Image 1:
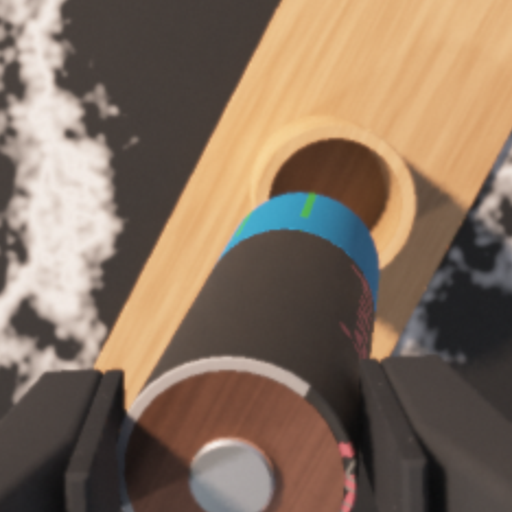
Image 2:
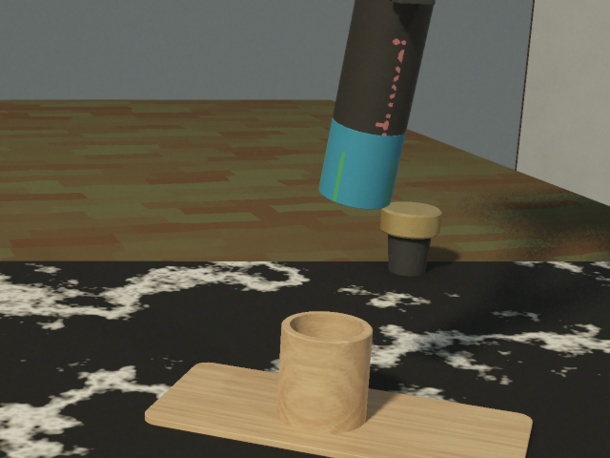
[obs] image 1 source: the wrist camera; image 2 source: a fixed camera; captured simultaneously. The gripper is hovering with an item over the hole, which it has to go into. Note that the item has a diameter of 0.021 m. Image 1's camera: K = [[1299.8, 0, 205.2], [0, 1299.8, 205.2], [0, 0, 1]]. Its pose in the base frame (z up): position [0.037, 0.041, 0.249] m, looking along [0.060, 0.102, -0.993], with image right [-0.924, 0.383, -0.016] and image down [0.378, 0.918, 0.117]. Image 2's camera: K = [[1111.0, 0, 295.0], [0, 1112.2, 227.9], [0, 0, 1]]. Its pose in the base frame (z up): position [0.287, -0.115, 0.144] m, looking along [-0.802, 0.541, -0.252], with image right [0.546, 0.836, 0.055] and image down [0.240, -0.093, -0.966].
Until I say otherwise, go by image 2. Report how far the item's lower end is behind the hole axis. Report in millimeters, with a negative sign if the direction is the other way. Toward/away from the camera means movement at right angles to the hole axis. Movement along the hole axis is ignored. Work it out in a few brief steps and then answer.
Leading end at (354, 196), hole at (327, 325)
Gap along the axis ≈ 42.2 mm
Pushed straight in, it lands at (344, 334)
Its miss has a component of 7.6 px toward the viewer
Scale that way ≈ 1.13 px/mm
Offset = 7.6 / 1.13 = 6.7 mm
=> -6.7

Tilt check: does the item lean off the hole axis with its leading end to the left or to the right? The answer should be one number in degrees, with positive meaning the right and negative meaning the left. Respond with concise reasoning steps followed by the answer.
Leading end at (354, 196)
50 mm back along its center line: (389, 24)
If it were straight, that would be at (366, 19)
The difference has a component of 22.7 px to the right
At about 3.67 px/mm, that's 22.7 / 3.67 = 6.2 mm
Its tail end leans asin(6.2 / 50) = 7° that way, so its leading end points to the left
=> -7

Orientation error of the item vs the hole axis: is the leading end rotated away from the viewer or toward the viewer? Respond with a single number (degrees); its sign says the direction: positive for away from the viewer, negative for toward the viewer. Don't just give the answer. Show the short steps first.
If it were straight, the item would be seen about 77° from end-on
It's seen about 71° from end-on
Its tail end leans 77 - 71 = 6° toward the viewer, so its leading end points away from the viewer
=> +6
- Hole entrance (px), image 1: (335, 205)
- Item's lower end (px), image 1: (302, 267)
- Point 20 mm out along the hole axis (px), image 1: (345, 220)
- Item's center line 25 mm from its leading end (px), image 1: (284, 320)
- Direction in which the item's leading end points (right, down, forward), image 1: [0.16, -0.21, 0.97]
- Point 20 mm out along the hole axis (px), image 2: (331, 262)
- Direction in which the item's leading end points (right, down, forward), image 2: [-0.17, 0.92, 0.36]
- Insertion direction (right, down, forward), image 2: [-0.06, 0.97, 0.25]
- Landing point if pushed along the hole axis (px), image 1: (288, 226)
